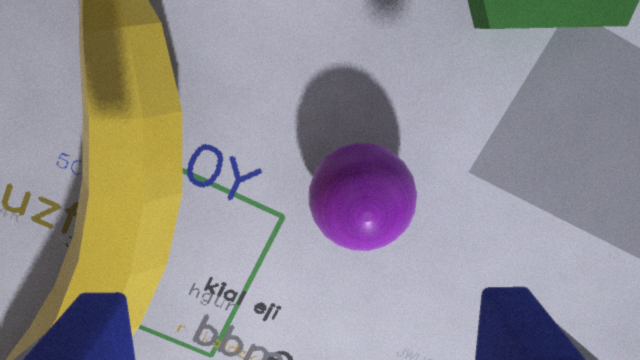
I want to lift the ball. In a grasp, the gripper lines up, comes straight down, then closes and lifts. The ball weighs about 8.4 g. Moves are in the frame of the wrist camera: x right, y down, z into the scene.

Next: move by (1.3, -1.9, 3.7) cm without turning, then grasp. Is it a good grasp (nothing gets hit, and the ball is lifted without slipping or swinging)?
No

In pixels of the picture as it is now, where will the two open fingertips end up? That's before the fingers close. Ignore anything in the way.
(239, 217) and (481, 214)

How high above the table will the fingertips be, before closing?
2.6 cm
